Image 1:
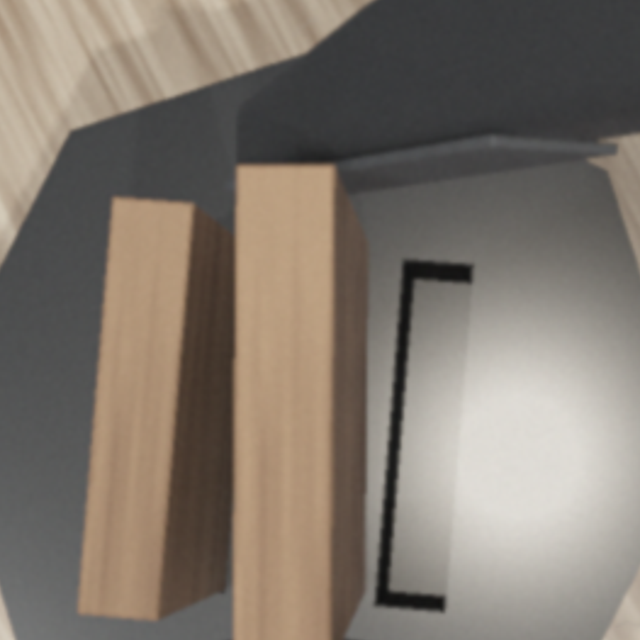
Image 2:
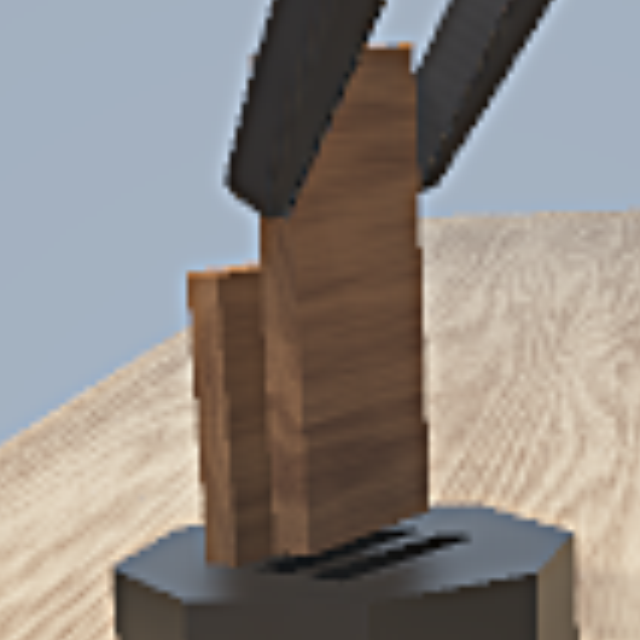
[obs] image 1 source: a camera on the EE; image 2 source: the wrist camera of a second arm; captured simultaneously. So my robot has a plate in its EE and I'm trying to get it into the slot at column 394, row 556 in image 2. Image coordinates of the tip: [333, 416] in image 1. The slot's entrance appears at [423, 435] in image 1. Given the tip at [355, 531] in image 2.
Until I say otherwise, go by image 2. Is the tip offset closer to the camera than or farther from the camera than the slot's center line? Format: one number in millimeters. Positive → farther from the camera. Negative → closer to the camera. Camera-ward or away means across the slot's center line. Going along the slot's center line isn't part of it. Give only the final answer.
6.3
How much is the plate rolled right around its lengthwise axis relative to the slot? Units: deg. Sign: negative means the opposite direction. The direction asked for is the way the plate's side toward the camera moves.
4
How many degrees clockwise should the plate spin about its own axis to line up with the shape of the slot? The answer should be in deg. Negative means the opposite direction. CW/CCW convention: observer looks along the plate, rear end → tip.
4
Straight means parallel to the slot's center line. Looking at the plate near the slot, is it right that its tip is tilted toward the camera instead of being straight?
No
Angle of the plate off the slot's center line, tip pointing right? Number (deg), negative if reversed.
-1
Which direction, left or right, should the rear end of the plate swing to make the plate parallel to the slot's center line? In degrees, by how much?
Left, 1 degree
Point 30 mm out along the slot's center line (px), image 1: [410, 432]
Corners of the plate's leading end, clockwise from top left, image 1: [301, 242], [368, 242], [366, 590], [298, 590]
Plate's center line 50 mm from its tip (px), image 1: [304, 416]
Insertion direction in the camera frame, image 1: [0.07, 0.03, 1.00]
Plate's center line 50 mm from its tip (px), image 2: [341, 210]
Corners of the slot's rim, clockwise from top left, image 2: [307, 576], [443, 532], [477, 536], [342, 581]
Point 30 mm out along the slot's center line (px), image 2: [384, 361]
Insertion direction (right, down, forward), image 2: [0.05, 0.96, 0.27]
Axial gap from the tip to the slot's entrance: 2.8 mm
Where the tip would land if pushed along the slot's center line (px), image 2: [356, 549]
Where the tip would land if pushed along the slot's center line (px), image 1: [335, 416]
